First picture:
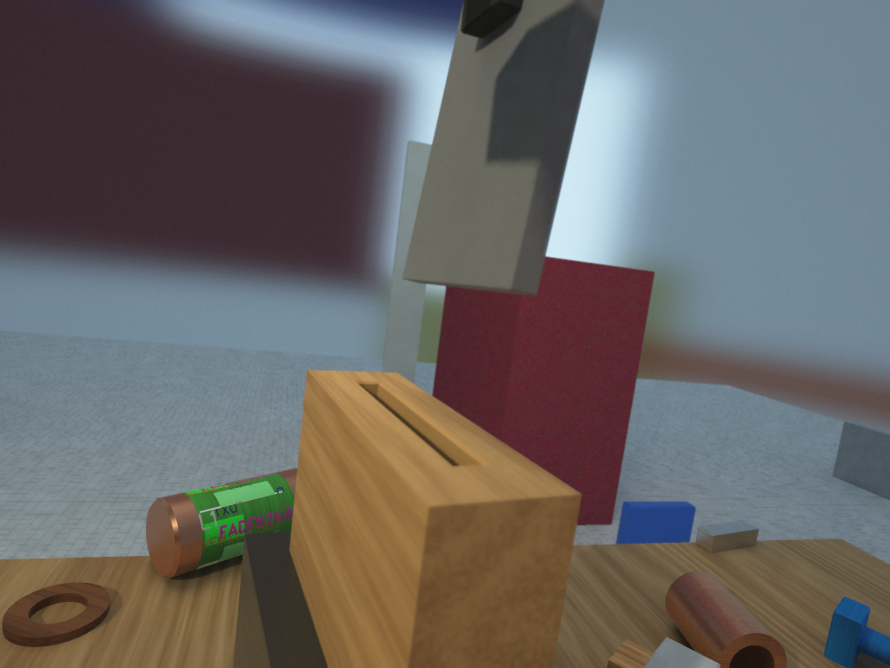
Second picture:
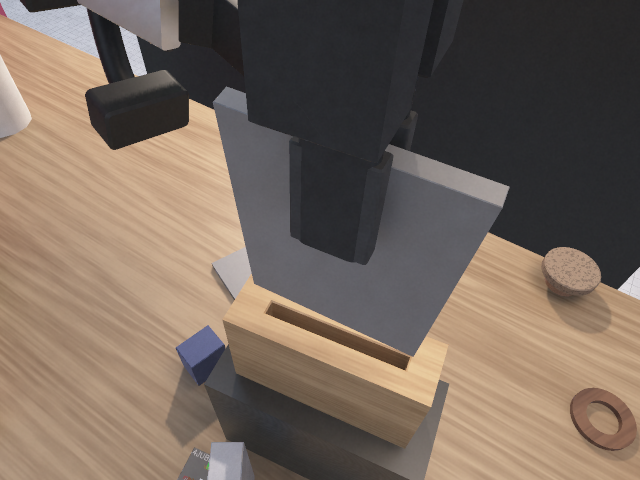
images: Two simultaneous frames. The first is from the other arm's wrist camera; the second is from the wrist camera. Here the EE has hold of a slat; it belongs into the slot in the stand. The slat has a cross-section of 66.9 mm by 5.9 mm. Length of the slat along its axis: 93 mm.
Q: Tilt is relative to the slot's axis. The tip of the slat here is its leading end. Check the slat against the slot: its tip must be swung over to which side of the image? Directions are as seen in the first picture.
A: Right
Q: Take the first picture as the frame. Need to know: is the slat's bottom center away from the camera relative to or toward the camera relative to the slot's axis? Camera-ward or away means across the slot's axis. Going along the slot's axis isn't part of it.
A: away
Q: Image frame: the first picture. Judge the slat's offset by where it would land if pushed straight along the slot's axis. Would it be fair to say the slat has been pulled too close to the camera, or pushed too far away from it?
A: pushed
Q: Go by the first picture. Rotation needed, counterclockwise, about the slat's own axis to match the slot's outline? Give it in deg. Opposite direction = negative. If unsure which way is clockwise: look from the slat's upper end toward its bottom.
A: 3
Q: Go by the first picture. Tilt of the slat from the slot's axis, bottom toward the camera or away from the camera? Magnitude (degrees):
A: 5 deg toward
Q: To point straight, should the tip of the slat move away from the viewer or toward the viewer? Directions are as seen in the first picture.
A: away
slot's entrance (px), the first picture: [407, 413]
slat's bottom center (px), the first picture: [455, 285]
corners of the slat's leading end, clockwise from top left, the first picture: [402, 278], [510, 289], [536, 296], [420, 283]
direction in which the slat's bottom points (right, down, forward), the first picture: [-0.22, 0.97, 0.04]
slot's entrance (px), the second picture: [335, 334]
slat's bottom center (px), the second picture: [333, 312]
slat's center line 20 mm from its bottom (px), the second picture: [335, 289]
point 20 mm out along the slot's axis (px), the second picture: [338, 311]
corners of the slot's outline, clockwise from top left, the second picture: [271, 301], [410, 356], [406, 370], [265, 312]
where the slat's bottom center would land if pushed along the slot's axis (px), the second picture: [329, 350]
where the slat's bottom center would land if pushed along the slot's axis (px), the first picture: [438, 413]
